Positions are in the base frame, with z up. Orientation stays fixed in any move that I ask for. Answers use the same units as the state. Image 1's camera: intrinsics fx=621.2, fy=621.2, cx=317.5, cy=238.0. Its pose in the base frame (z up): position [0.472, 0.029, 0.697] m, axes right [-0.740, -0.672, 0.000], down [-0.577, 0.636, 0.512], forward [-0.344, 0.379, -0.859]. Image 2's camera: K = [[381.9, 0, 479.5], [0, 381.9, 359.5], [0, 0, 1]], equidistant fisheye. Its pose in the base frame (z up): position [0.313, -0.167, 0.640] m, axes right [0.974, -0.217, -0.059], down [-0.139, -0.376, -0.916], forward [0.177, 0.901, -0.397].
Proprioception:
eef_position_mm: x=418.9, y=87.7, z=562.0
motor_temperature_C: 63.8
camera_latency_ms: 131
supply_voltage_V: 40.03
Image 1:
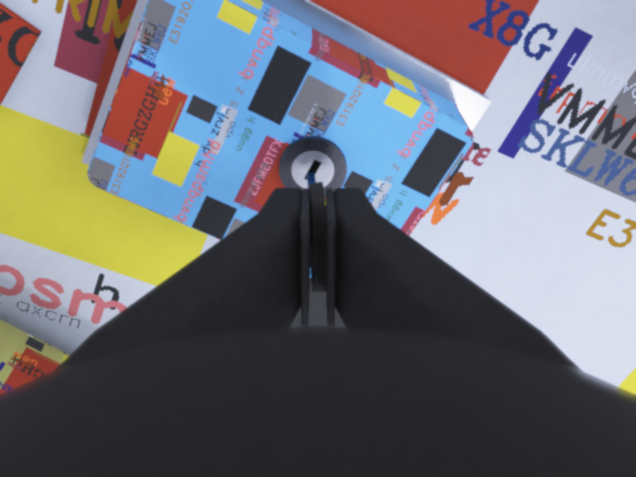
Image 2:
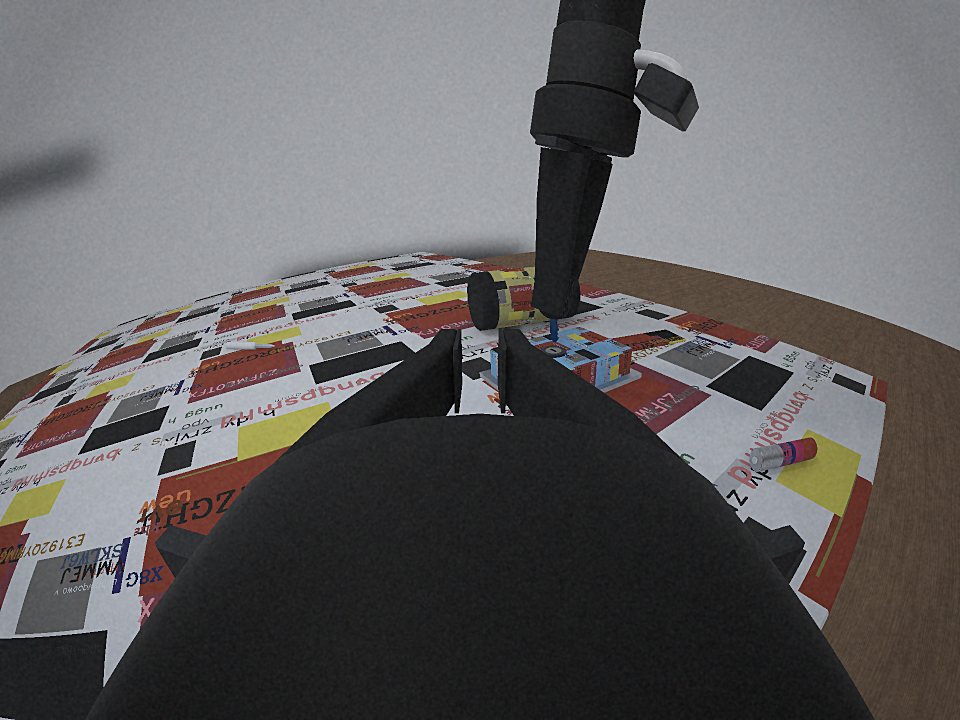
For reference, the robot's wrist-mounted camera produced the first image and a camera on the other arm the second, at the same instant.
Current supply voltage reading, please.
40.03 V
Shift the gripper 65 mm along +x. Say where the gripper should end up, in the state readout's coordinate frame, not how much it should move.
x=483.9, y=87.7, z=562.0
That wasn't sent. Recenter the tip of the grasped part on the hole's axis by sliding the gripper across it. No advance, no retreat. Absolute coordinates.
x=417.7, y=88.2, z=562.0
